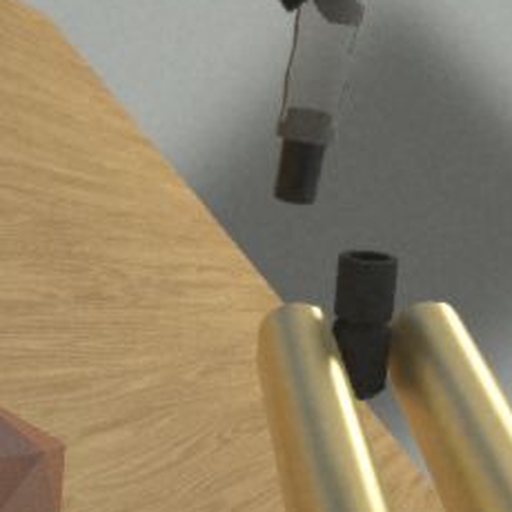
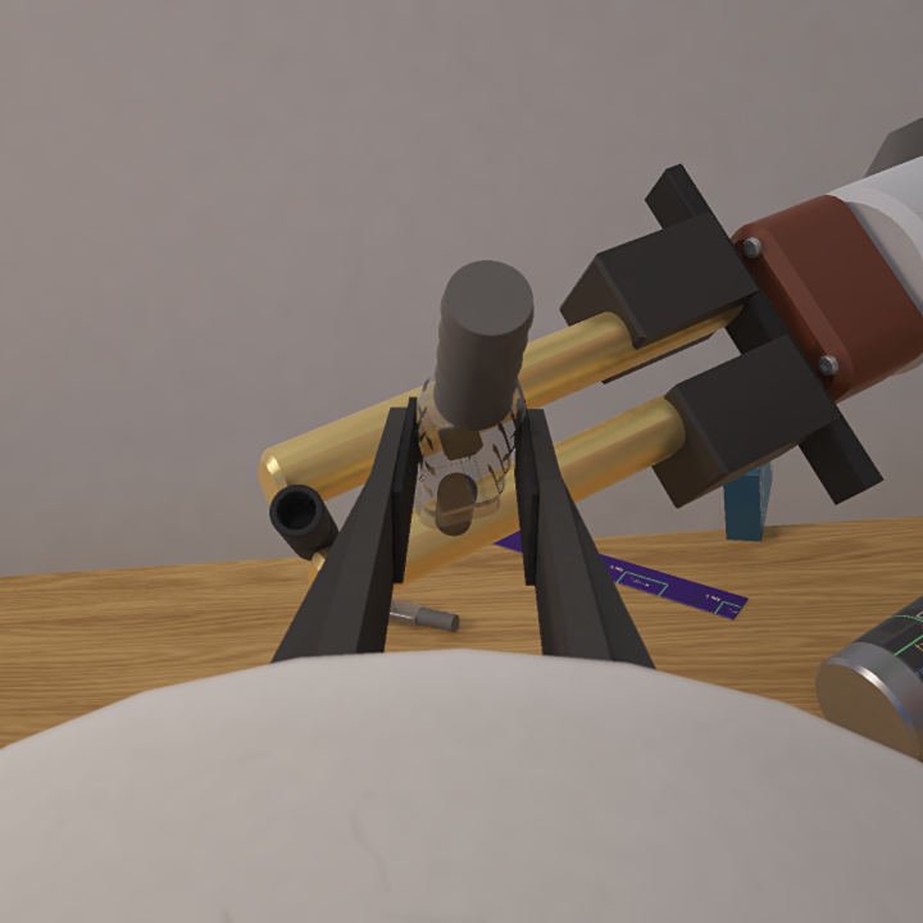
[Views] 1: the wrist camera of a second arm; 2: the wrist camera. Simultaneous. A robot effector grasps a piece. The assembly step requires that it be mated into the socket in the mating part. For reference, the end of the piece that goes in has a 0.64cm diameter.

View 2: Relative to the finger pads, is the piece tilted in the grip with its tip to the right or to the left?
left

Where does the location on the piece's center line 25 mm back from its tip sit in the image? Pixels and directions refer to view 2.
(462, 460)

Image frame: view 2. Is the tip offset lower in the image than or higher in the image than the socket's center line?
lower

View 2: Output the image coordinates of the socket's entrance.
(296, 510)

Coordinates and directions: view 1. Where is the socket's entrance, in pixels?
(368, 256)

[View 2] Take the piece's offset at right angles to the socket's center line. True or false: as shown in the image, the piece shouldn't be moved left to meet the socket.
False

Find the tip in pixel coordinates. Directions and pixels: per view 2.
(453, 519)

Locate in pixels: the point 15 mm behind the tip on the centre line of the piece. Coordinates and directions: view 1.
(313, 97)

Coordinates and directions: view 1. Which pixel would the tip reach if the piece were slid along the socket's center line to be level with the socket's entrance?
(287, 287)

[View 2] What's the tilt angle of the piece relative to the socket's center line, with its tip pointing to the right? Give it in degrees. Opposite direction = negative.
-4

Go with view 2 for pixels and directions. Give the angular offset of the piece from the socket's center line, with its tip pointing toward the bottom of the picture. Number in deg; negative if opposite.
+7

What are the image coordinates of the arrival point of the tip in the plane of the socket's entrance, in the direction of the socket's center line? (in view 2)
(453, 535)

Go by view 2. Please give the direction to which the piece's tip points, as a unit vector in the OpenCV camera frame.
[-0.07, 0.40, 0.91]

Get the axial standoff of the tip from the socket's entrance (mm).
13.5 mm

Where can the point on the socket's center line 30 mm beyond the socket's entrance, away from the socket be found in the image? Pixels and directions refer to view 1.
(385, 84)

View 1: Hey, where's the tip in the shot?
(294, 198)
